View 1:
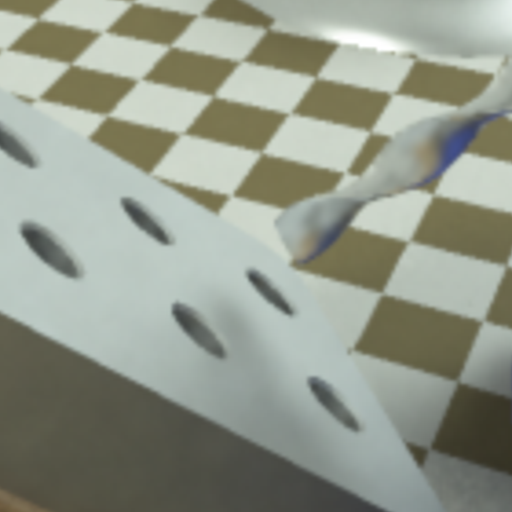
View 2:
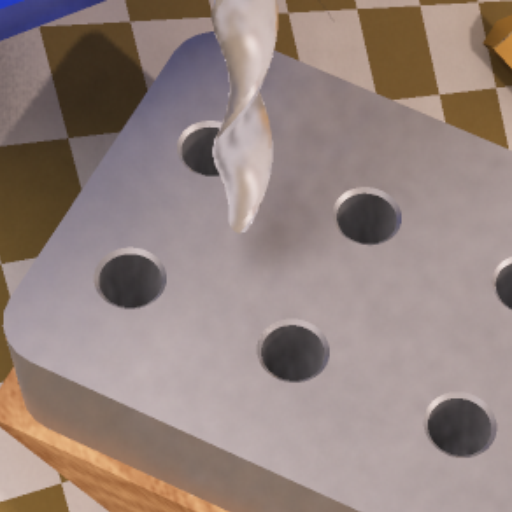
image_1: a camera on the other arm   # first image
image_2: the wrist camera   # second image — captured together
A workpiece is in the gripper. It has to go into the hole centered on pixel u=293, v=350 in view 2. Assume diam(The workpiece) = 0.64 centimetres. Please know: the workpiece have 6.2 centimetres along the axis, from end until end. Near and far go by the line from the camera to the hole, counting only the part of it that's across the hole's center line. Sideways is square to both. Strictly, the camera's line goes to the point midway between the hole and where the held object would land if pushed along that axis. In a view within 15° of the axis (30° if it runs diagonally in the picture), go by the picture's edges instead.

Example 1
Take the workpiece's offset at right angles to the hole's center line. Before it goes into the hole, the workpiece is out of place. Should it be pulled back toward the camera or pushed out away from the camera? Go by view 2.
Pulled back
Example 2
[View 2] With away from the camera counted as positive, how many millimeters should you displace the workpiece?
-11.4 mm
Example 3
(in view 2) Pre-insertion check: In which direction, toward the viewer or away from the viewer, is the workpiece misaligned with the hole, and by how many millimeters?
Away from the viewer, 11.4 mm
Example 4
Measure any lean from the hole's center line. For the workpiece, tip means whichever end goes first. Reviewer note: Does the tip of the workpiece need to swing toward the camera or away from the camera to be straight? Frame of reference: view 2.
The tip needs to swing 13° away from the camera.
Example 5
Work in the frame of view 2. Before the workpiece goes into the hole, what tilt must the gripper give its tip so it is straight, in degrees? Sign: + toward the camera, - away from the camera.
-13°
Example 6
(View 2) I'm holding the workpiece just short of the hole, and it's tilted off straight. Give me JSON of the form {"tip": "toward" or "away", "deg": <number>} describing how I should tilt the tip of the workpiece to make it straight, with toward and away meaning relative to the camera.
{"tip": "away", "deg": 13}
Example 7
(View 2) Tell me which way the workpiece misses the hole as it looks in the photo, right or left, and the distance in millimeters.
Left, 6.9 millimeters
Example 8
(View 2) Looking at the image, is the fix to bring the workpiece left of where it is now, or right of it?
The fix is to bring it right.
